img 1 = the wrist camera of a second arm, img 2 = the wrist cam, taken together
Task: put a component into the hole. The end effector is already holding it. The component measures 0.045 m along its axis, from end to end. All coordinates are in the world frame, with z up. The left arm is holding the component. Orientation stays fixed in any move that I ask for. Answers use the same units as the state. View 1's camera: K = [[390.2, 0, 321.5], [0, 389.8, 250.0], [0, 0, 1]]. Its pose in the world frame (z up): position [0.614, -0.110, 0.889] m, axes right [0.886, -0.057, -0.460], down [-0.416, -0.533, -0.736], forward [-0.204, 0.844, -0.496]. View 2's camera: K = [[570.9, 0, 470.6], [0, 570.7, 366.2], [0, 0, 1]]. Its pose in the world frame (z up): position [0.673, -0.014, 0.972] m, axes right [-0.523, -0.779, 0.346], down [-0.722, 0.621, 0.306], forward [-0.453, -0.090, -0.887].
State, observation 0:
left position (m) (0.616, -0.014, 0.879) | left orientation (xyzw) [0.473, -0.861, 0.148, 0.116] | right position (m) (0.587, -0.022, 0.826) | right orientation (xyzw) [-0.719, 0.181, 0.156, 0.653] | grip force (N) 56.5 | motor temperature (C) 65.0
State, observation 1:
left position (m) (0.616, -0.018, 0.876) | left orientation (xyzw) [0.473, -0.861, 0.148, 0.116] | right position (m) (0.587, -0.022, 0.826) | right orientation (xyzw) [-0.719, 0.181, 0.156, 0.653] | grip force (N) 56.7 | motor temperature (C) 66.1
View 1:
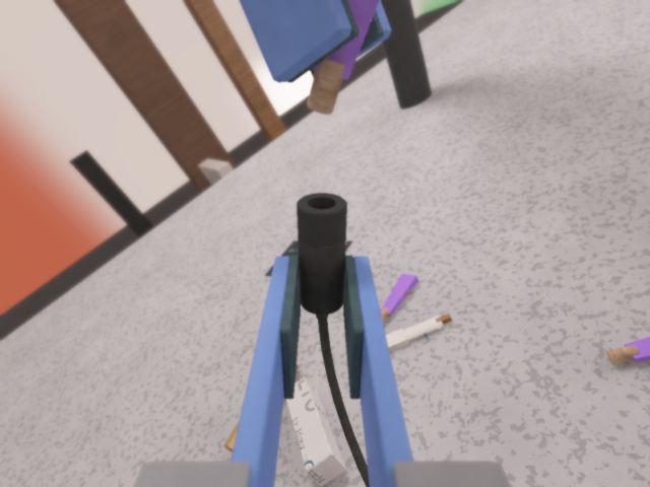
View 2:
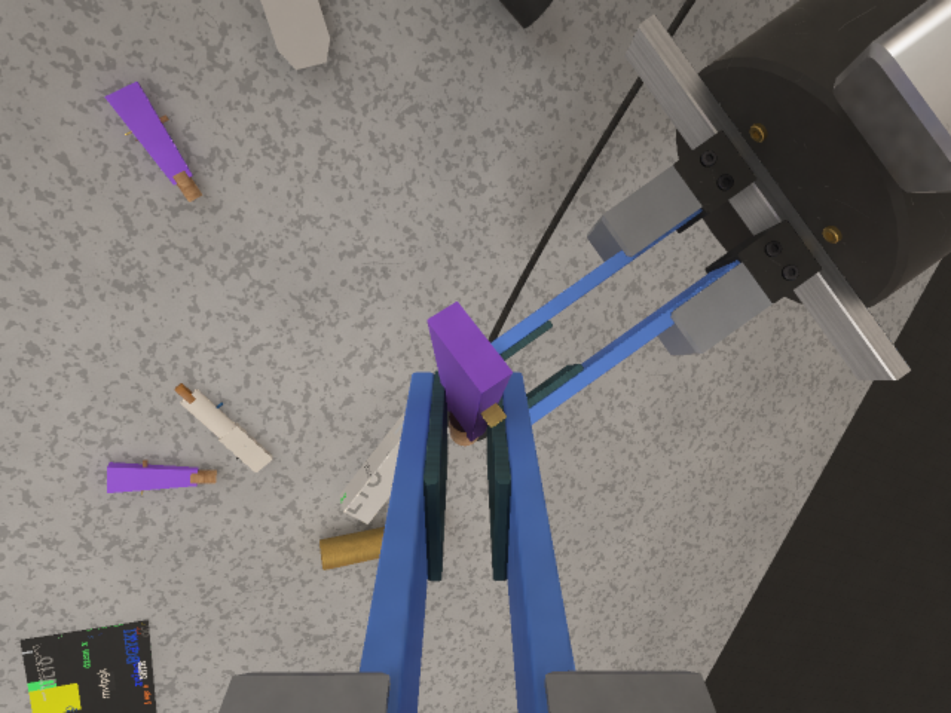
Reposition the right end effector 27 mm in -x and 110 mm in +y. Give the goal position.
(0.560, 0.088, 0.826)
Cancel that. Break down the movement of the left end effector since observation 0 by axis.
(0.000, -0.004, -0.003)
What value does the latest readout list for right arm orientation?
[-0.719, 0.181, 0.156, 0.653]
